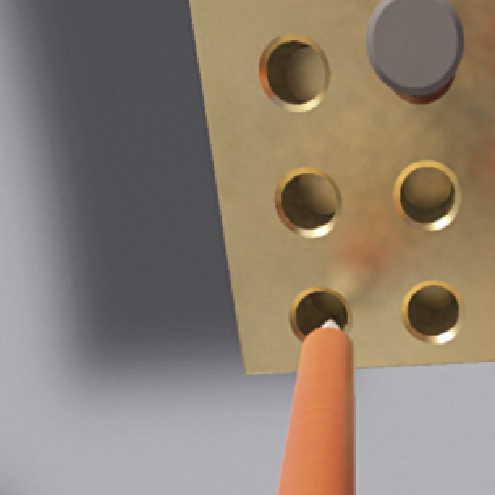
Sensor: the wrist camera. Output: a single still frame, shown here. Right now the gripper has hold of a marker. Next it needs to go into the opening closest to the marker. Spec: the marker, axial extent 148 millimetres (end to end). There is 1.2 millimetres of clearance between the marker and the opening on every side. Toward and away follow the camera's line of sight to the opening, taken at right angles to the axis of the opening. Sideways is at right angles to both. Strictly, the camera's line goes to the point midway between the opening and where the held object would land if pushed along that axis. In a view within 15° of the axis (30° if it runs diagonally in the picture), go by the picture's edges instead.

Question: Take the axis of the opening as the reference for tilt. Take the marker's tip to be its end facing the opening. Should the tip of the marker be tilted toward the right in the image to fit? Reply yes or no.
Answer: yes
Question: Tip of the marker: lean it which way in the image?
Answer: Right
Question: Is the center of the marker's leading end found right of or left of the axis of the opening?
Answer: Right
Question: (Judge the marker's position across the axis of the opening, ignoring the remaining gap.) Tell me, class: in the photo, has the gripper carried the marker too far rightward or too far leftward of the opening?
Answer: It has carried it too far rightward.
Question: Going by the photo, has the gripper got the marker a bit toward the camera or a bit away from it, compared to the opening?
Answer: A bit toward the camera, 3.1 mm.
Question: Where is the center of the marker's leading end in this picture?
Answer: (331, 321)
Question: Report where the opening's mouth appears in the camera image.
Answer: (320, 318)
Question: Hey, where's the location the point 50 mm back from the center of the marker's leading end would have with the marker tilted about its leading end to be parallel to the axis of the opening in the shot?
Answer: (307, 378)
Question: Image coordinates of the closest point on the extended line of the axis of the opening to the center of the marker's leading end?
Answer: (317, 326)
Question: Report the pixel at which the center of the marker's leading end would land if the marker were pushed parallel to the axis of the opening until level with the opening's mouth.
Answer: (334, 313)
